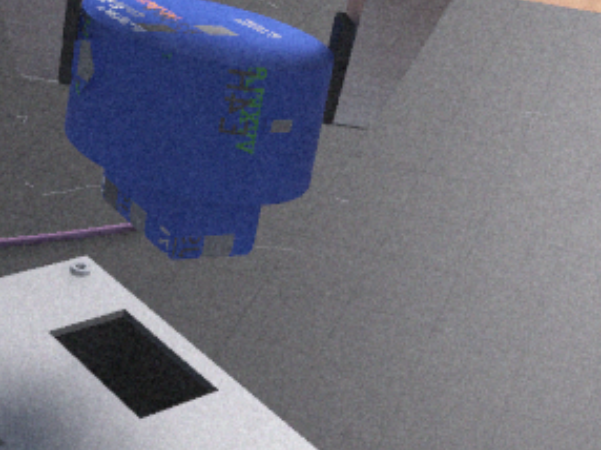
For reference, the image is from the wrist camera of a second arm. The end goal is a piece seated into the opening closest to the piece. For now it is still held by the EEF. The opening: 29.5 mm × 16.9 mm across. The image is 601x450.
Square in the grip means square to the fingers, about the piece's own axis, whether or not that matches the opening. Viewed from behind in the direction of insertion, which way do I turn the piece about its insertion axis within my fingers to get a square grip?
Clockwise
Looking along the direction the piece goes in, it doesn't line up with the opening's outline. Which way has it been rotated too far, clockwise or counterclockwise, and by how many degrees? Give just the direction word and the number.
clockwise 10
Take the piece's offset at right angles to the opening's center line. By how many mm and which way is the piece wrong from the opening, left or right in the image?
4.2 mm right
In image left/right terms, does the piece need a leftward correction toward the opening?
Yes
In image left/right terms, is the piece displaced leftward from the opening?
No
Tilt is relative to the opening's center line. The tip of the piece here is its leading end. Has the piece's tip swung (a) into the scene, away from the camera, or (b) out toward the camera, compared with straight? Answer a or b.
b
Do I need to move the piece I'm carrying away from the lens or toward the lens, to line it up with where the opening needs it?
I need to move it toward the lens.
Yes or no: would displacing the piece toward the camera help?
Yes
